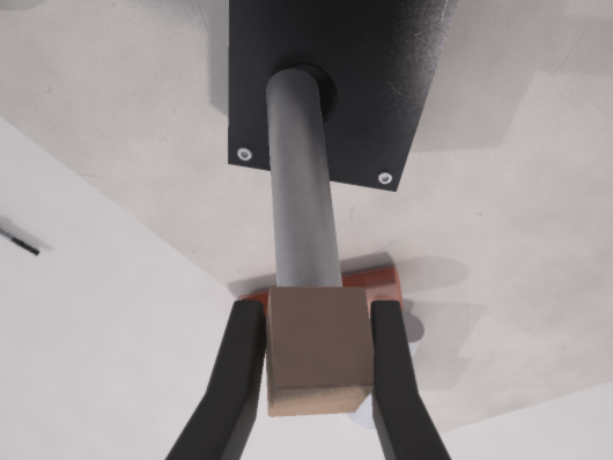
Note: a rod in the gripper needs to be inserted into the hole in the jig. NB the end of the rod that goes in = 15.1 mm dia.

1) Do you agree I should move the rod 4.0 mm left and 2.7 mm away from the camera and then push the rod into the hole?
No. That move goes the wrong way. Tilt the rod's rear end 9.2 degrees left and 13.0 degrees toward the camera, pivoting on its tip. Shift the rod 4.0 mm right and 2.7 mm away from the camera. Then guide it straight in.
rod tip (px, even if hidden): (292, 87)
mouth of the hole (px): (304, 97)
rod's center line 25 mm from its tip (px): (297, 152)
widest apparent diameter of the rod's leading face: 40 px
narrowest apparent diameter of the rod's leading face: 34 px
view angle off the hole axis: 25.7 degrees
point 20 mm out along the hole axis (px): (300, 131)
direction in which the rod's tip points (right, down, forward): [-0.11, -0.90, 0.43]
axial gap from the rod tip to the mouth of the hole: 1.7 mm
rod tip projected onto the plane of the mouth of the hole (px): (292, 85)
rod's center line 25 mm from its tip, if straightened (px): (285, 132)
